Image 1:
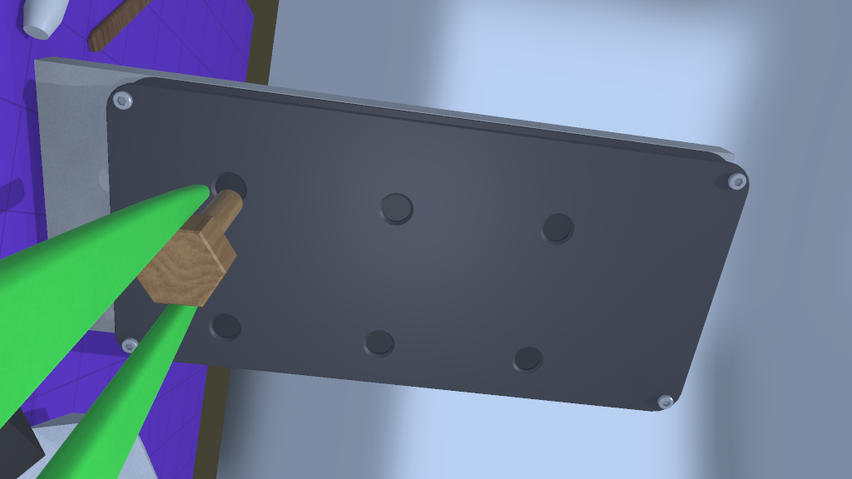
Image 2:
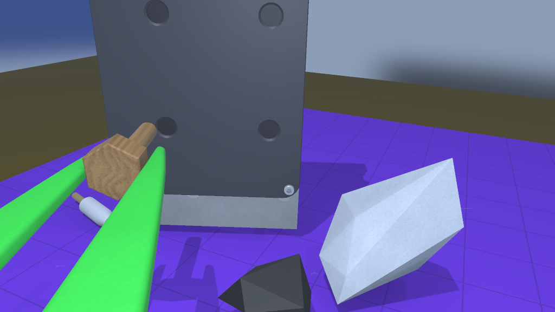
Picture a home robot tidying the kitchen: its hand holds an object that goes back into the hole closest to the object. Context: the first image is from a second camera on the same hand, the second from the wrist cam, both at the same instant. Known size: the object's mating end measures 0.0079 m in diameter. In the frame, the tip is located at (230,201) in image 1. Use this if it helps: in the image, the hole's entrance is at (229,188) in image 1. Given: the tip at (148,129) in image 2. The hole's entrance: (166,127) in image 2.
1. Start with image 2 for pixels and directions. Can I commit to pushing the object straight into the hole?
Not yet. Swing the object's back end 2° left, pivoting on its tip. Shift the object 0.0023 m right and 0.0051 m down in the image. Then slide it straight in.
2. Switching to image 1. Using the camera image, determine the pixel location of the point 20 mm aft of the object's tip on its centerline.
(209,227)
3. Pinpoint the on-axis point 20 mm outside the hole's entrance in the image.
(210,208)
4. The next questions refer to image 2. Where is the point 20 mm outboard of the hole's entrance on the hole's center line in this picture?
(153,142)
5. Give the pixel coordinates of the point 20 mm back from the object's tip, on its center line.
(134,146)
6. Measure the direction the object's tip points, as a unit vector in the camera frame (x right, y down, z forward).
[-0.01, -0.38, 0.92]
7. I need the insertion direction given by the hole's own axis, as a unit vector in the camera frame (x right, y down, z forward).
[0.03, -0.38, 0.93]
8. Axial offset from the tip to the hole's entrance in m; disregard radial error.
0.0181 m
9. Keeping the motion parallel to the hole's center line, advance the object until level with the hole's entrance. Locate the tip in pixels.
(160,117)
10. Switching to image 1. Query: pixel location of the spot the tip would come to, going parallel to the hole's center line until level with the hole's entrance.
(245,183)
